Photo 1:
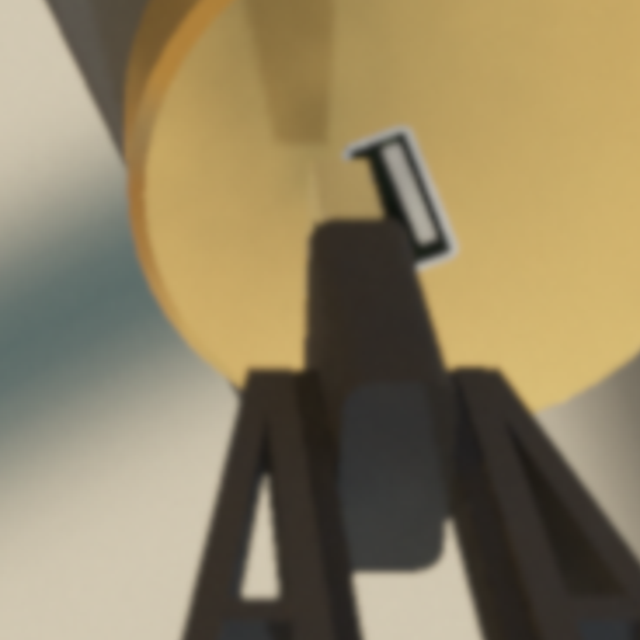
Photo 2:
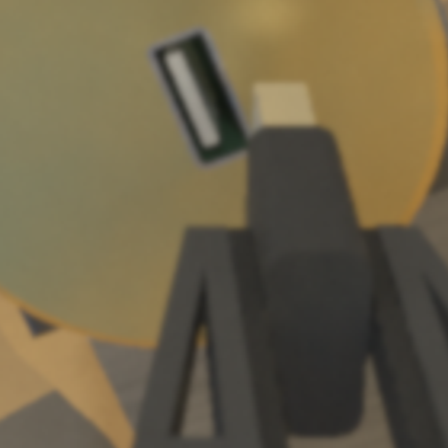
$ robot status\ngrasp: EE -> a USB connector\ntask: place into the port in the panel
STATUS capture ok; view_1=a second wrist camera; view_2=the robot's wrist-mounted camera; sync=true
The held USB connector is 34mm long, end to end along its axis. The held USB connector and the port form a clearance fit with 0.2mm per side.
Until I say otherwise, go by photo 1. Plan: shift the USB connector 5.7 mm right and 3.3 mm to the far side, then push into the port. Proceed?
No. Roll the USB connector 23.1° counterclockwise, as seen from its rear end. Then make that move, and slide it straight in.
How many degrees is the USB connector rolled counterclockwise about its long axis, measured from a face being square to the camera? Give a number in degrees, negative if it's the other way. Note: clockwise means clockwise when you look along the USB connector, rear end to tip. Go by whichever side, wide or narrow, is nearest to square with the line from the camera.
-14.3
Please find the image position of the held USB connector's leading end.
(334, 225)
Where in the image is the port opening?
(401, 202)
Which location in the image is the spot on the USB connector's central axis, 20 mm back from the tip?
(366, 360)
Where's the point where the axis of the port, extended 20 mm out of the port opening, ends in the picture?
(440, 327)
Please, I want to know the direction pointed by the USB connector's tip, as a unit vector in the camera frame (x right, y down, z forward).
[-0.02, -0.46, 0.89]
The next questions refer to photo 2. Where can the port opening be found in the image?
(202, 99)
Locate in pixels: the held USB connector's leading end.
(277, 145)
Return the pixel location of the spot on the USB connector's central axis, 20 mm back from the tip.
(298, 251)
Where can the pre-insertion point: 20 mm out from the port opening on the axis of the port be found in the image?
(211, 194)
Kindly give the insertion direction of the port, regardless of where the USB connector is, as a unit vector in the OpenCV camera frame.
[0.03, -0.36, 0.93]
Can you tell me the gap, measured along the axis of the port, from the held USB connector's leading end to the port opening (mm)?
6.8
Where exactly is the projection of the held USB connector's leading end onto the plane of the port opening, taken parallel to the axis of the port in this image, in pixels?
(271, 115)
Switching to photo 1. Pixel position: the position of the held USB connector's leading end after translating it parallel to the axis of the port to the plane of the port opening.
(325, 186)
